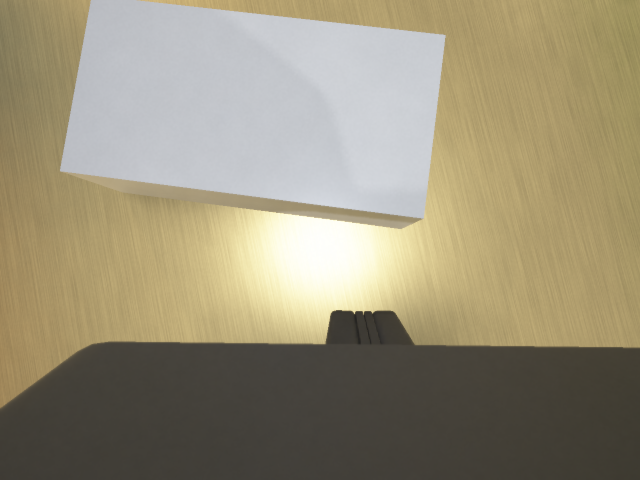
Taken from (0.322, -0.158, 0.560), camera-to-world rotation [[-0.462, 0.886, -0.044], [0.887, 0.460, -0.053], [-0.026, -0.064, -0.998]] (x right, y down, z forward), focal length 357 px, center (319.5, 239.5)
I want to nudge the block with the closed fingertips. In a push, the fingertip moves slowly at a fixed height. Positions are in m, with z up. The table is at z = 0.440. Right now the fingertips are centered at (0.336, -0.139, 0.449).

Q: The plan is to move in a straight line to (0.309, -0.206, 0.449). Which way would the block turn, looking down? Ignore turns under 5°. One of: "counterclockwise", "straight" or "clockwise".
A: clockwise
